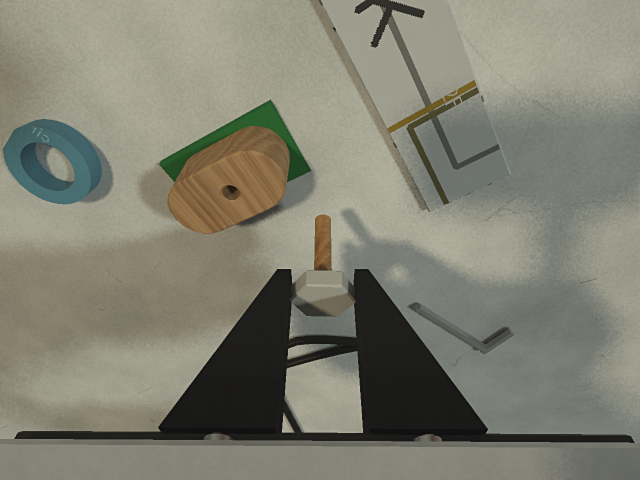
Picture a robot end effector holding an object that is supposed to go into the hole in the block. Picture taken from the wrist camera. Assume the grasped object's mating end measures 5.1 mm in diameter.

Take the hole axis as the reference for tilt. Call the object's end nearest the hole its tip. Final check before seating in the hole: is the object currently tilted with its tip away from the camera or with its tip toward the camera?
It is tilted with its tip 10° toward the camera.
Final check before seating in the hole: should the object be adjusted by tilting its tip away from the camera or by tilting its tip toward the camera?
It should be adjusted by tilting its tip 10° away from the camera.
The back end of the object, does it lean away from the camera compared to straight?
Yes
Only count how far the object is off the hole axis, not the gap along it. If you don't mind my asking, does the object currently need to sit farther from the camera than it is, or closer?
closer
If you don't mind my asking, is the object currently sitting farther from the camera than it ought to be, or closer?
farther
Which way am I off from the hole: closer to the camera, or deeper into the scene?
Deeper into the scene.
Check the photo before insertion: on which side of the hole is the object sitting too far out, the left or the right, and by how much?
The right, 29.6 mm
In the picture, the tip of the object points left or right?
left
